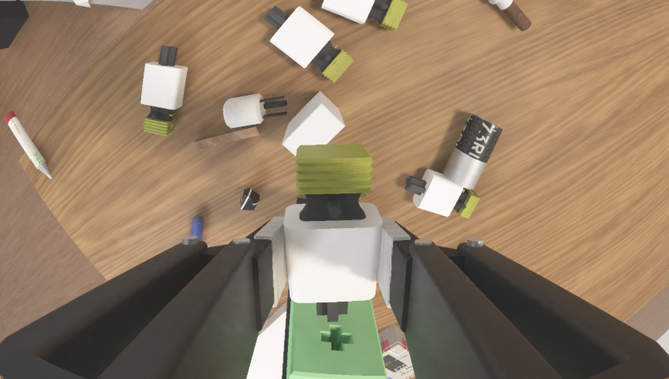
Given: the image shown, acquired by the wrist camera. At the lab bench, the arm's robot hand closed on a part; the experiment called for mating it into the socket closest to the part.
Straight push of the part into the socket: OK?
Not yet. Swing the part's back end 12° right, pivoting on its tip. Shift the part 6.0 mm right and 4.3 mm toward the camera. Then push it straight in.
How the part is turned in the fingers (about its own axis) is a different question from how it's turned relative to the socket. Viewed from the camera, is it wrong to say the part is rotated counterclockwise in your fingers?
No
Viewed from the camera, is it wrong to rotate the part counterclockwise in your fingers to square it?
Yes
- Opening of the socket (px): (336, 337)
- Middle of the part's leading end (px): (331, 311)
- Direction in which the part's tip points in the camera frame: [-0.01, 0.92, 0.40]
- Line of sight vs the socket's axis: 40°
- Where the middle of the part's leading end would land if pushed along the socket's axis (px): (326, 326)
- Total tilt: 12°
